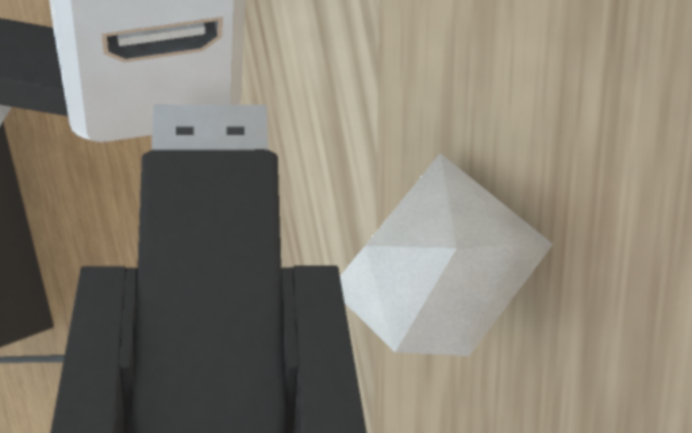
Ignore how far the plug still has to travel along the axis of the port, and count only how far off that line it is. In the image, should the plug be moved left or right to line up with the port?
Left
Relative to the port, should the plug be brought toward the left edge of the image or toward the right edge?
It should be brought toward the left edge.
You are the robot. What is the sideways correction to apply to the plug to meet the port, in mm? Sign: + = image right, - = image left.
-3.7 mm
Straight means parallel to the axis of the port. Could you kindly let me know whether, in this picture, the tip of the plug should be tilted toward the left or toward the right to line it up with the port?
The tip should be tilted toward the left.
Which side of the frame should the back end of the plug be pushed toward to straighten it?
Right
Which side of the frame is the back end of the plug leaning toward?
Left
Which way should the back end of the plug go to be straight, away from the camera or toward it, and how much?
Away from the camera, 2 degrees.
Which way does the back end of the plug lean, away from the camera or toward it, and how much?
Toward the camera, 2 degrees.
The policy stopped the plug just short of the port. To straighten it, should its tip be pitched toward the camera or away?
Its tip should be pitched toward the camera.
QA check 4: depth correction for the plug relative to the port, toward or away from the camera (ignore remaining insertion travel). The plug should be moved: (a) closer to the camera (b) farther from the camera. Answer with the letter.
a
